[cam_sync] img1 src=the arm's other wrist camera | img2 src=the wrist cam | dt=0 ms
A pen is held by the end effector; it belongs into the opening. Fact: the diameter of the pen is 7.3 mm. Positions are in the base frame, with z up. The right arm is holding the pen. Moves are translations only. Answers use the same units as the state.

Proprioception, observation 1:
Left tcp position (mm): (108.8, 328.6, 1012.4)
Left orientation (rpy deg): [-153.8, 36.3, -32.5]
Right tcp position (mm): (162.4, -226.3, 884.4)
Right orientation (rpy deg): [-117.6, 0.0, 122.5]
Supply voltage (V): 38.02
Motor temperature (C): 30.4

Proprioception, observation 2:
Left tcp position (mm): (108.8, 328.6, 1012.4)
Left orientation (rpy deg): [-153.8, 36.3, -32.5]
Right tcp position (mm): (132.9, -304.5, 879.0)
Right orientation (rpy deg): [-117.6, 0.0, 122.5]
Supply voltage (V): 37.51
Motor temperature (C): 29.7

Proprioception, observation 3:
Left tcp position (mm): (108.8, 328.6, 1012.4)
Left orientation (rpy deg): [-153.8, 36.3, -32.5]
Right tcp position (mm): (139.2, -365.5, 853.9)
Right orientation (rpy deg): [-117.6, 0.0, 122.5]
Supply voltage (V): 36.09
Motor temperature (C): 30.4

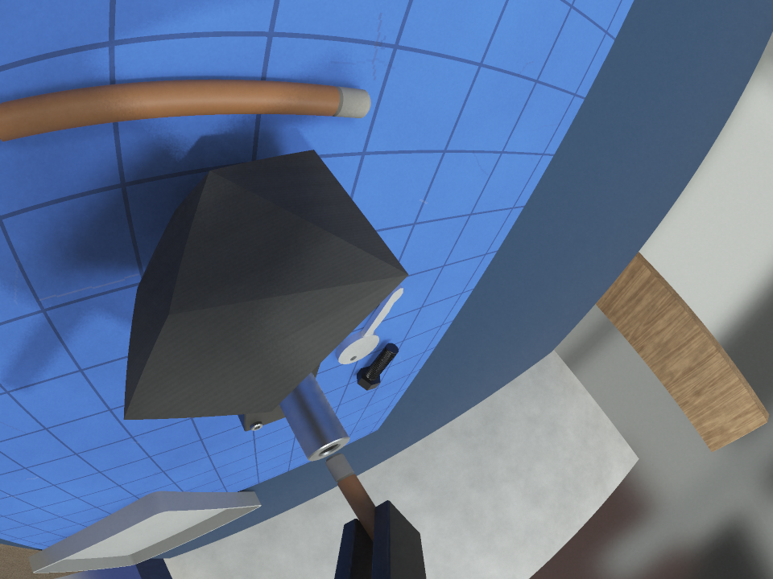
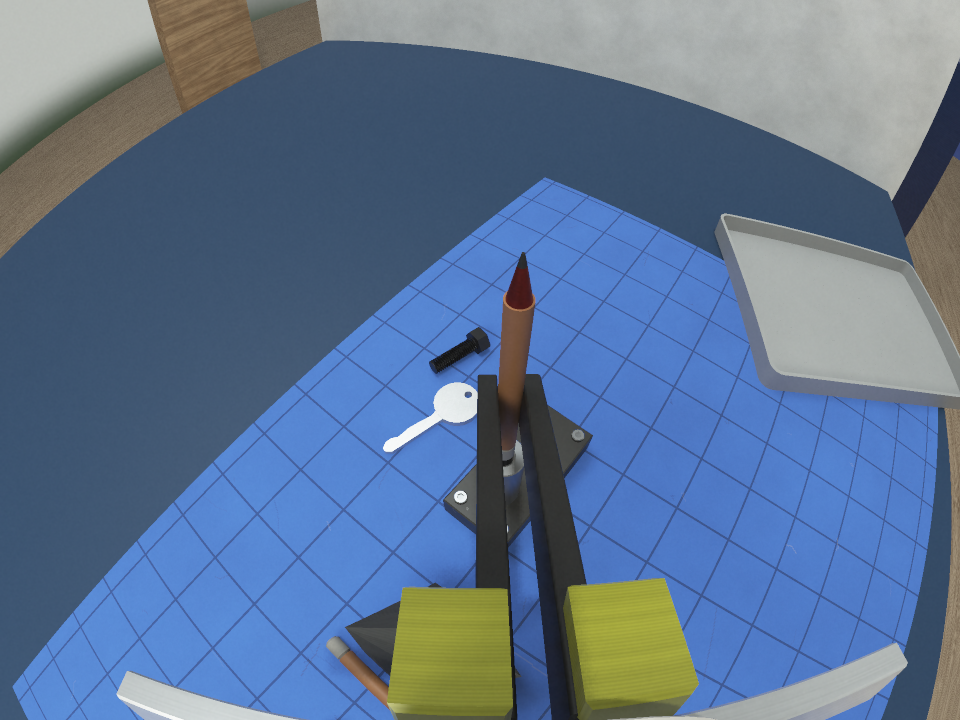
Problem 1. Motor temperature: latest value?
30.4 C

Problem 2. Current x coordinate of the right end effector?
139.2 mm

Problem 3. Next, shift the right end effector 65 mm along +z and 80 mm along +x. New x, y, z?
(219.2, -365.5, 918.9)
